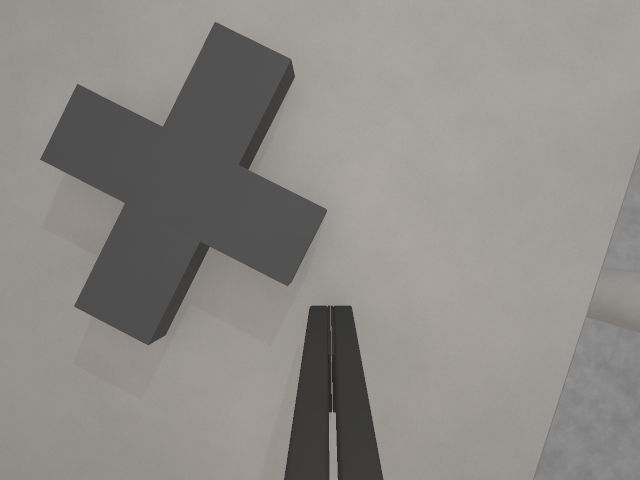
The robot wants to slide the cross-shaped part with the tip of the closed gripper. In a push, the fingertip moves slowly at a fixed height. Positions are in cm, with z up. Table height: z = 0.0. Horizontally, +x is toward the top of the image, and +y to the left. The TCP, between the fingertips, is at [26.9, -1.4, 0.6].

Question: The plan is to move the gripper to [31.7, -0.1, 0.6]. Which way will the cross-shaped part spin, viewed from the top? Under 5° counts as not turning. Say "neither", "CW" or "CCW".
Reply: CCW

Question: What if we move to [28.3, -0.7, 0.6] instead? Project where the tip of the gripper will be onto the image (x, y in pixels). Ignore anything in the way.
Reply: [309, 287]

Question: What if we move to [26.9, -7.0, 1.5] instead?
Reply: [507, 337]

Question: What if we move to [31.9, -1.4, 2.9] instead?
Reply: [331, 170]
